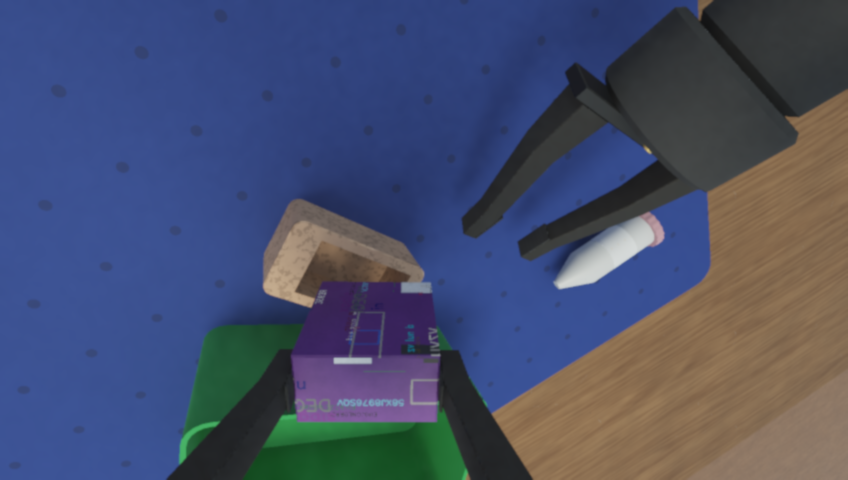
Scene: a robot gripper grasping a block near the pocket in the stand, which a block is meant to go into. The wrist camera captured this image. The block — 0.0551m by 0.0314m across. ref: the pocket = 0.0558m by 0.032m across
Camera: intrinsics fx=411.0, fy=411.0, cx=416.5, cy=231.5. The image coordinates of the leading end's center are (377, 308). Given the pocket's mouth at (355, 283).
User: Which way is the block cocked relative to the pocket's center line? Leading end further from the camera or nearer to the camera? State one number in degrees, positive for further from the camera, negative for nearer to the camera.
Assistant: 9
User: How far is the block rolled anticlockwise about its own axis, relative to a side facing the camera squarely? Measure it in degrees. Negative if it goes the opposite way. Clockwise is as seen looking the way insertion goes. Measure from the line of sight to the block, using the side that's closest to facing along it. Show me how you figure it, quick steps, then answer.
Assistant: Across its leading end, its midline runs from (325, 308) to (428, 308)
Square to the camera, that would run from (325, 302) to (427, 314)
So it's rolled about 7° anticlockwise
Answer: 7
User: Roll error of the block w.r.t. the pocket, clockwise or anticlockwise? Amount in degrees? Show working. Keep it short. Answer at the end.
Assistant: Across its leading end, its midline runs from (325, 308) to (428, 308)
Matched to the pocket, that would run from (330, 285) to (421, 330)
So it's rolled about 29° anticlockwise
Answer: 29° anticlockwise
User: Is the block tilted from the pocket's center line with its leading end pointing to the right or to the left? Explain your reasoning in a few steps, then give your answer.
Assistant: Leading end at (377, 308)
50 mm back along its center line: (369, 370)
If it were straight, that would be at (404, 372)
The difference has a component of 32.1 px to the left
At about 2.46 px/mm, that's 32.1 / 2.46 = 13.0 mm
Its tail end leans asin(13.0 / 50) = 15° that way, so its leading end points to the right
Answer: Right
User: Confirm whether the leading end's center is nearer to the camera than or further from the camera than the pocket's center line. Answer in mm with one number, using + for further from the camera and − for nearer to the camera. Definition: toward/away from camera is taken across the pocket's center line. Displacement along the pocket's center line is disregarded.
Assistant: 9.1
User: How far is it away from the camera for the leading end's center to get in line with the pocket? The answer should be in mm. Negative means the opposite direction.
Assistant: -9.1
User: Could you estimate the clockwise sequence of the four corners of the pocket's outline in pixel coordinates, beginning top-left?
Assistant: (321, 240), (411, 275), (384, 321), (294, 292)
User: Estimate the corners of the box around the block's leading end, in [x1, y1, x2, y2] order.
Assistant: [324, 282, 429, 333]
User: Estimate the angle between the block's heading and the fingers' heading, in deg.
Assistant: 0
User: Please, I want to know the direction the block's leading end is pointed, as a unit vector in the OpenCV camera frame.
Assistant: [-0.03, -0.33, 0.94]
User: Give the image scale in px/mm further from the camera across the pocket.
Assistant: 1.6
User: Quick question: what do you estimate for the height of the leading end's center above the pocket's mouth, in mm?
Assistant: 16.7
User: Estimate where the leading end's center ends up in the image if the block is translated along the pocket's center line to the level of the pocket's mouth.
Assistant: (370, 292)
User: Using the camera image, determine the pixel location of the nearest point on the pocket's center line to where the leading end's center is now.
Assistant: (361, 299)
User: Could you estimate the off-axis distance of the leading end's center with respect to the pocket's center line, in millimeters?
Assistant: 10.7
